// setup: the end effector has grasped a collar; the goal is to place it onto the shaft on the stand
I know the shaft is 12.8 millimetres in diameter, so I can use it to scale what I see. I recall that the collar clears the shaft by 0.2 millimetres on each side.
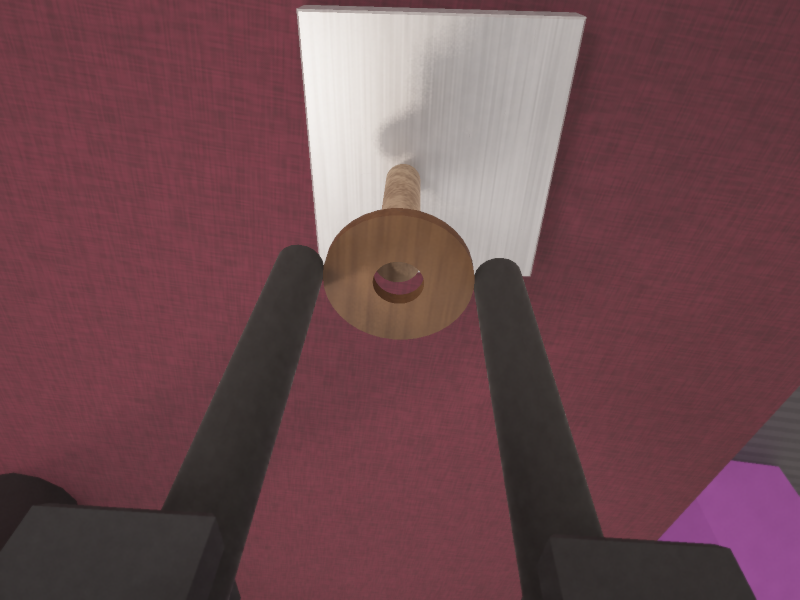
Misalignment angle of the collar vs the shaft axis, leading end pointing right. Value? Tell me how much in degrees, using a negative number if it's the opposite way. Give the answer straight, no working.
0

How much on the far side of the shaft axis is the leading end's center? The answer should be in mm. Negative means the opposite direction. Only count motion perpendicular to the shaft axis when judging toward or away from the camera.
-1

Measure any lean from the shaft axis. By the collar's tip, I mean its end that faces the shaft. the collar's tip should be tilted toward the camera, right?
no

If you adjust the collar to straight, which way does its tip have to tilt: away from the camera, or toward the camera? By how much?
Away from the camera, 2 degrees
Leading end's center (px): (398, 274)
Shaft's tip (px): (397, 262)
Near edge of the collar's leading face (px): (403, 207)
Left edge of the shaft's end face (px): (374, 261)
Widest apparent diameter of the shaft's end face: 46 px
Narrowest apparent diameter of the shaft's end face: 39 px
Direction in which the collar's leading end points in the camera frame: [0.04, -0.61, 0.79]
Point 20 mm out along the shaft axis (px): (394, 306)
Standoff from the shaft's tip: 7 mm
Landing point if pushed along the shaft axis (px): (399, 261)
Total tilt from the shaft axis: 2 degrees
